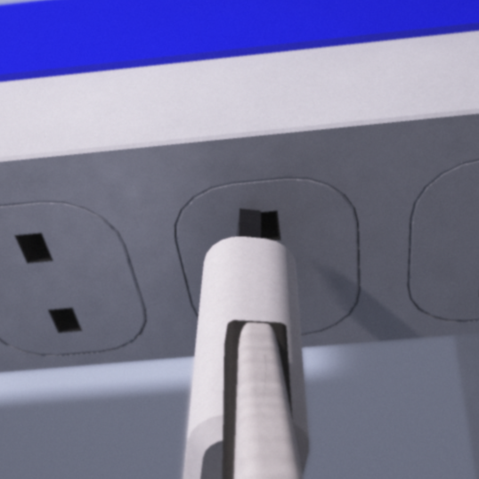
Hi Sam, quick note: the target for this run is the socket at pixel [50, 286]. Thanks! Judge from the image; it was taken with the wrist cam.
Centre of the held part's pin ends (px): (242, 266)
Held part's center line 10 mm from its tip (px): (241, 298)
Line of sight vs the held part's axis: 38°
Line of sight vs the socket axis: 48°
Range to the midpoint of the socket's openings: 15.9 cm
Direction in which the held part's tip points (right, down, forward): [0.00, -0.57, 0.82]
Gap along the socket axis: 3 mm
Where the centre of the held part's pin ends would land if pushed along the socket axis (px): (242, 255)

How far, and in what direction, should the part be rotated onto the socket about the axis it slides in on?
13 degrees counterclockwise

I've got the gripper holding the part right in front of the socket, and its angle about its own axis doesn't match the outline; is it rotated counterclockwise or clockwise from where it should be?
It's rotated 13° clockwise from where it should be.

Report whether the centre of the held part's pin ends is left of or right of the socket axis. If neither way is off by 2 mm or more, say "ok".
Right

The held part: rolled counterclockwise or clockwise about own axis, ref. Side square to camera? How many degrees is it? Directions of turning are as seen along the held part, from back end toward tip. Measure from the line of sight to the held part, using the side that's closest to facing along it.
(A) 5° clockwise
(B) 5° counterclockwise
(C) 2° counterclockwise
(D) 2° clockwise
A

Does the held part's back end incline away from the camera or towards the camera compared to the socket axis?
Towards

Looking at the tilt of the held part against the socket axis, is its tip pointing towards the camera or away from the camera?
Away

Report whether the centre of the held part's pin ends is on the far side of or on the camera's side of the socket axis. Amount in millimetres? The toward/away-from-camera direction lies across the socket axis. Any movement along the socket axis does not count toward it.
Camera's side, 16 mm

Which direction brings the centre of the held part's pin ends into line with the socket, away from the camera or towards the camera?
Away
